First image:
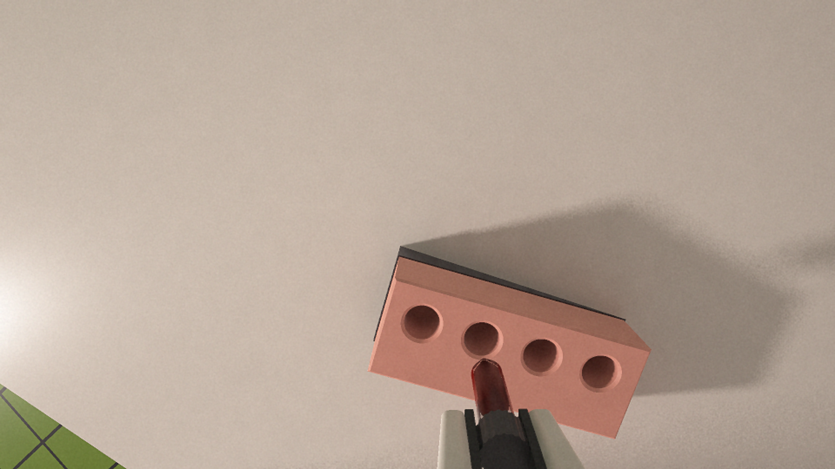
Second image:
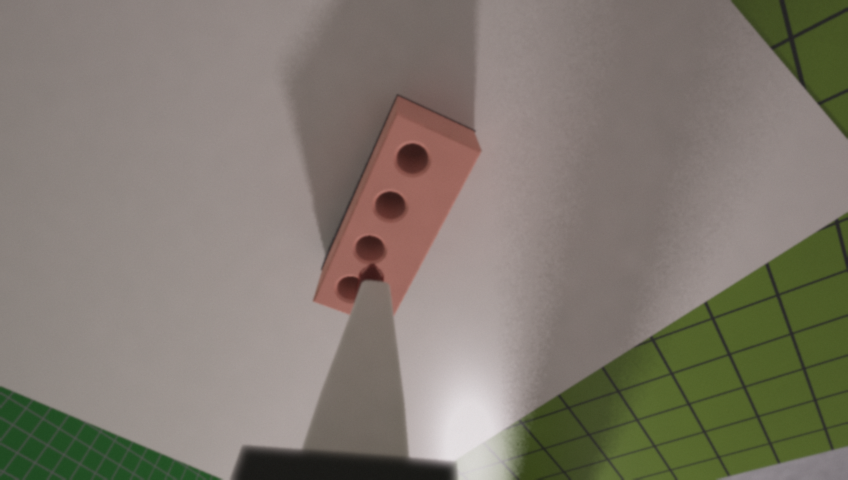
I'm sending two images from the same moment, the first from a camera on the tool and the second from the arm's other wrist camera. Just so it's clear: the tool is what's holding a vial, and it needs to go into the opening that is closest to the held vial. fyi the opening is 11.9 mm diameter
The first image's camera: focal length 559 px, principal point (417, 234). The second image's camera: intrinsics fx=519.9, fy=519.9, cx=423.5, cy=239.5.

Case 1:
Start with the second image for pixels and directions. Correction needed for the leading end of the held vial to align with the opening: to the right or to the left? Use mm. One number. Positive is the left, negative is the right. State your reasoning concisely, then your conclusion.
Tip at (372, 265), opening at (369, 249)
Gap along the axis ≈ 11.9 mm
Pushed straight in, it lands at (374, 251)
Its miss has a component of 5.2 px to the right
Scale that way ≈ 2.5 px/mm
Offset = 5.2 / 2.5 = 2.1 mm
So: 2.1

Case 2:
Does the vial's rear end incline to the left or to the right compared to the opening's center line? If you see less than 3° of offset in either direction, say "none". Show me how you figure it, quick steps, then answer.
Tip at (372, 265)
10 mm back along its center line: (371, 279)
If it were straight, that would be at (371, 279)
The difference has a component of 0.0 px to the left
At about 2.75 px/mm, that's 0.0 / 2.75 = 0.0 mm
Its rear end leans asin(0.0 / 10) = 0° that way
So: none

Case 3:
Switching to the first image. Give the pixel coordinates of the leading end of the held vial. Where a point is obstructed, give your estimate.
(484, 361)

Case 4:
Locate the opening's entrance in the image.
(482, 340)

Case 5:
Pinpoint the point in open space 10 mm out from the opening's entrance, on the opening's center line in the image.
(484, 352)

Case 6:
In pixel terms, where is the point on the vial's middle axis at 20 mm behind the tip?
(490, 393)

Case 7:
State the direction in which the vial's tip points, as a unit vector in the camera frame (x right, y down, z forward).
[0.02, -0.21, 0.98]

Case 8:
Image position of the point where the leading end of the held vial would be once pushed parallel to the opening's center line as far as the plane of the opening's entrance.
(480, 346)

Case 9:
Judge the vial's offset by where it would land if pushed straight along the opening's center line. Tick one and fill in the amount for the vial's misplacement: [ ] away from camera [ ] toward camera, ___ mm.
Away from camera, 1.9 mm

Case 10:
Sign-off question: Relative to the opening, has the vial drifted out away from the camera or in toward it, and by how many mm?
Out away from the camera, 1.9 mm

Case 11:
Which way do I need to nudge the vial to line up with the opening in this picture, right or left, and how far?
Right, 0.9 mm
